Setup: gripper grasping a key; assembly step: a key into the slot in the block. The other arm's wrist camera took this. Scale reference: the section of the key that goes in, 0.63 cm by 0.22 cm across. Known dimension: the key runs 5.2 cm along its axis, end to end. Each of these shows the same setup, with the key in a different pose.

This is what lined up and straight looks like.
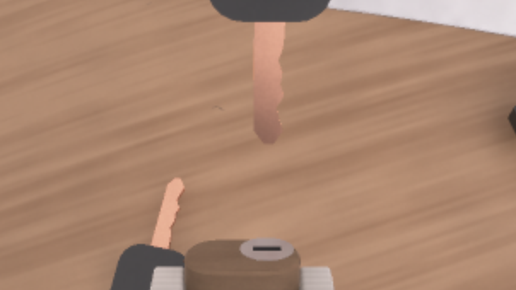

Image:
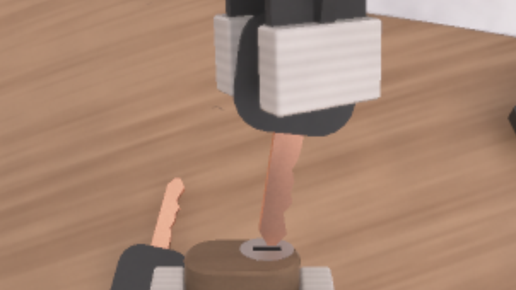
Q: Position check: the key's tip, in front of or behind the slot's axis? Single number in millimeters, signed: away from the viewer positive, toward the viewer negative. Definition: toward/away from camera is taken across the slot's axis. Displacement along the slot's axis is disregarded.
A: -1
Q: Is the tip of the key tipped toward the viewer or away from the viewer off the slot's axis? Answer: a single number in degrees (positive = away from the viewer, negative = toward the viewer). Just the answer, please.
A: -0.6
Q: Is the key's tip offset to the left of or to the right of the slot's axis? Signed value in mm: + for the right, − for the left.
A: +1

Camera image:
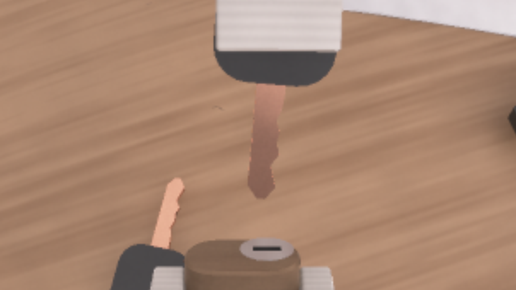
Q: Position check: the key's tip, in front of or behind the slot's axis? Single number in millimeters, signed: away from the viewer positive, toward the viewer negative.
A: +3
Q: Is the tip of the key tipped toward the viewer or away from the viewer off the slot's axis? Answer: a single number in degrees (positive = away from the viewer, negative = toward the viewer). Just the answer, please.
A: -0.4
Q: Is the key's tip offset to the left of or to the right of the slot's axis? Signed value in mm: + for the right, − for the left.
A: -2

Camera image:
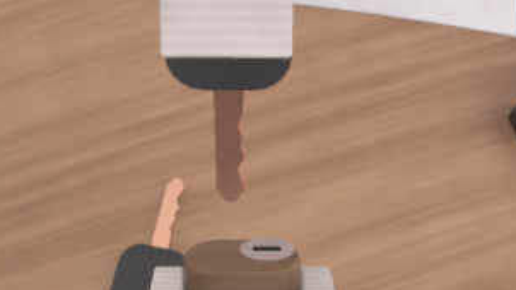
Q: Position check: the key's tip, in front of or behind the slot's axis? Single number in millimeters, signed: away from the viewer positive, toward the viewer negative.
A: +1
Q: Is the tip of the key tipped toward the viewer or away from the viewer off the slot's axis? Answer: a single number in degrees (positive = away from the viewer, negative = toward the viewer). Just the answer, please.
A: +6.8
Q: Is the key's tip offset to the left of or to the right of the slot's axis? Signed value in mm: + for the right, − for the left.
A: -8

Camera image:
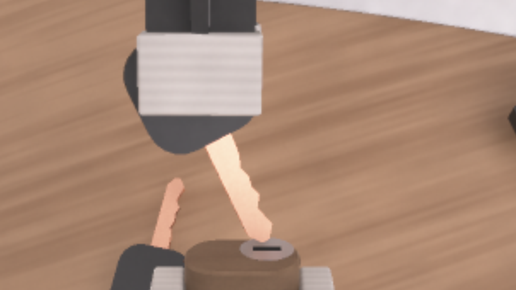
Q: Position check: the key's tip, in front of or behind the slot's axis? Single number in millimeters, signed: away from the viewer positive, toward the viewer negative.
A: +3
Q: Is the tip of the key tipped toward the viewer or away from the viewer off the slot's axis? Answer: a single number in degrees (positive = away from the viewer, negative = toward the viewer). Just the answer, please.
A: -0.2
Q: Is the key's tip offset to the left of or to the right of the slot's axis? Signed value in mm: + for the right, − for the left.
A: -1

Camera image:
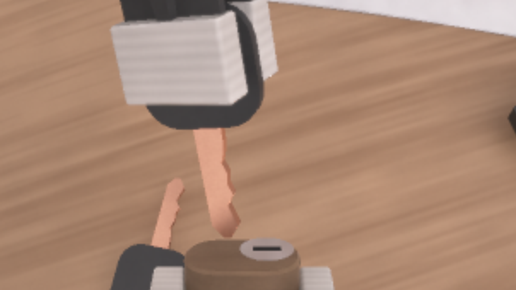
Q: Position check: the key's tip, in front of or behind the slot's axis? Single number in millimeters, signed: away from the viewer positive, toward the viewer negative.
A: -1
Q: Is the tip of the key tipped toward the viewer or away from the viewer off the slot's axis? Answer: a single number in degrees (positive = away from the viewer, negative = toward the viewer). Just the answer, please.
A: +4.3
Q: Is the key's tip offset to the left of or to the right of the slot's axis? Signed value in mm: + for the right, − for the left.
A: -9
